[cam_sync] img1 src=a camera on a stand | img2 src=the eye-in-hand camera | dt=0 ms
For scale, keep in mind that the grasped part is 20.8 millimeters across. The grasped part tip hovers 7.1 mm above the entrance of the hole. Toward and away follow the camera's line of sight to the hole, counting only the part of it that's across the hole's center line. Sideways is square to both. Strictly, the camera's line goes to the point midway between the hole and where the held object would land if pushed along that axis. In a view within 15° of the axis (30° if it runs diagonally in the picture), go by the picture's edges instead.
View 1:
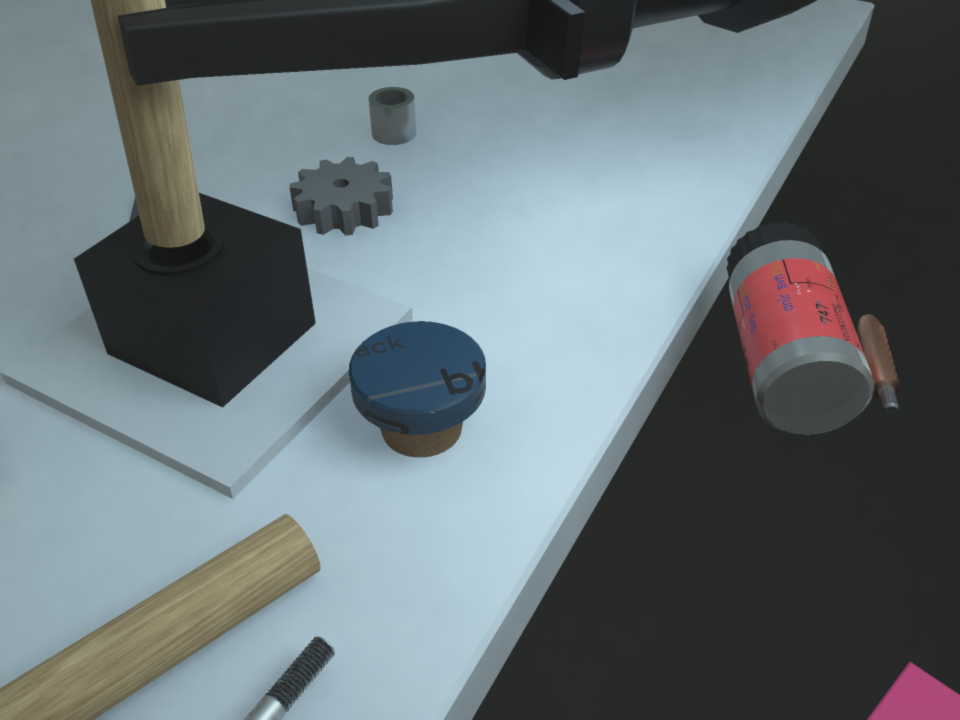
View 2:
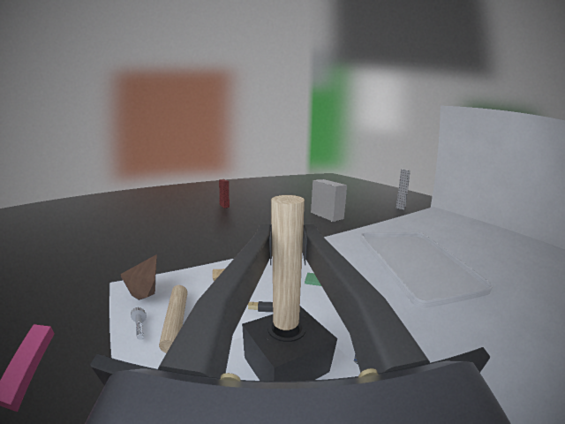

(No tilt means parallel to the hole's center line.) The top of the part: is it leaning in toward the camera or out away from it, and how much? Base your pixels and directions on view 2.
In toward the camera, 2.6 degrees
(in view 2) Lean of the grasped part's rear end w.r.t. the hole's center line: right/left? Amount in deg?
left, 1.6 degrees
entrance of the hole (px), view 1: [178, 245]
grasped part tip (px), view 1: [174, 230]
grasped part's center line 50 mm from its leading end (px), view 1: [148, 100]
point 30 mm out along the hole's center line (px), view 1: [158, 172]
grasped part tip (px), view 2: [286, 321]
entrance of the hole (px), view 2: [286, 327]
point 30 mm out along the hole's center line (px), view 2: [288, 298]
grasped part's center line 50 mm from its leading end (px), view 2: [287, 269]
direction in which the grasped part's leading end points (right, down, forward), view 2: [0.00, 0.95, 0.32]
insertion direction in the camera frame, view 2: [-0.03, 0.96, 0.28]
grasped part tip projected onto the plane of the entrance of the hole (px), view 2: [285, 327]
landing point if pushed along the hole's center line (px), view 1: [178, 246]
